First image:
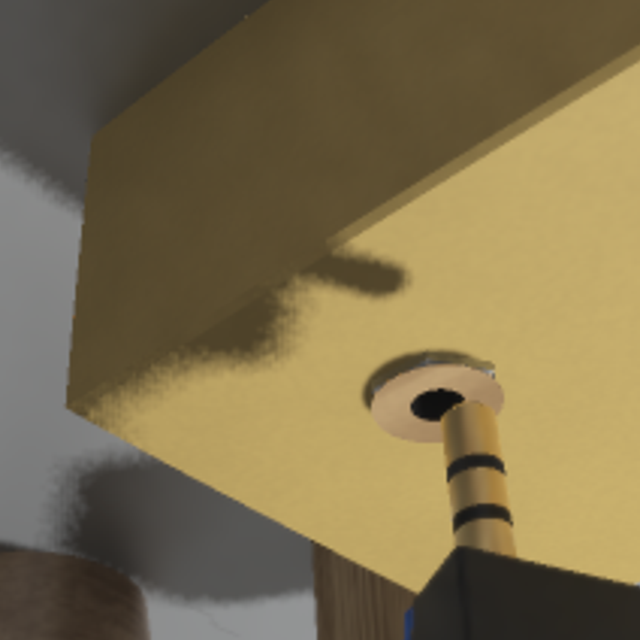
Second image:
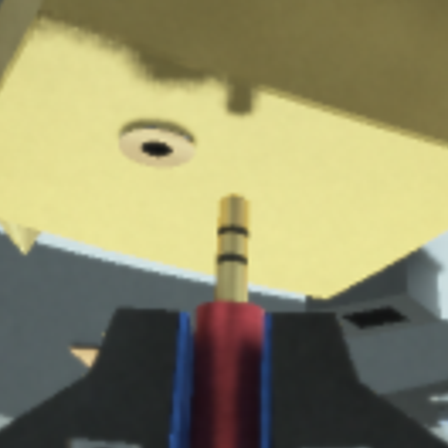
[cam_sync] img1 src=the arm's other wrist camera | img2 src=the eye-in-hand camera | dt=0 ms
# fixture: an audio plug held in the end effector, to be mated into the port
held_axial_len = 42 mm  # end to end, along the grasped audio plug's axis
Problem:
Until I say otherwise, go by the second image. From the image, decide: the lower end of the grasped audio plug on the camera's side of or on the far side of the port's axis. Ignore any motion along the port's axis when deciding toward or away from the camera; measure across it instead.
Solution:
Camera's side
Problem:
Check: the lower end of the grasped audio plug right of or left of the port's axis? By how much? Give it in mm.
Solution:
10 mm right
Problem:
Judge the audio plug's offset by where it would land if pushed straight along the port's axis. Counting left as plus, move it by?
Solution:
10 mm
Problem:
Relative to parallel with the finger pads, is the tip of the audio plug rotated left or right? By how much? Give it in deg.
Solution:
0°
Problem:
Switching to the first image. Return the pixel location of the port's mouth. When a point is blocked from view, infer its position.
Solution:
(437, 404)
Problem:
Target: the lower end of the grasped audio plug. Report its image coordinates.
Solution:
(467, 412)
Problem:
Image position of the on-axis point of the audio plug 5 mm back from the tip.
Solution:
(476, 480)
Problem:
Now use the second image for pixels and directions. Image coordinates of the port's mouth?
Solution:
(156, 148)
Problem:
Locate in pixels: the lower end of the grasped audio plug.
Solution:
(234, 198)
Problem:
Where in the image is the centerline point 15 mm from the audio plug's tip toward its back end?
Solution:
(229, 320)
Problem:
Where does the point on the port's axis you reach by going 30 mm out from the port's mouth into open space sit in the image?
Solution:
(134, 382)
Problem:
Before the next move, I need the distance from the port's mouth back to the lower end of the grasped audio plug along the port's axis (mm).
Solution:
8
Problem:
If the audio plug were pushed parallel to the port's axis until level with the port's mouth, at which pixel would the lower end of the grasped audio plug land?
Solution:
(236, 139)
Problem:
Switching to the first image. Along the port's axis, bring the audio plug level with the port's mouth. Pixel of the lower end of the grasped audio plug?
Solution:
(454, 311)
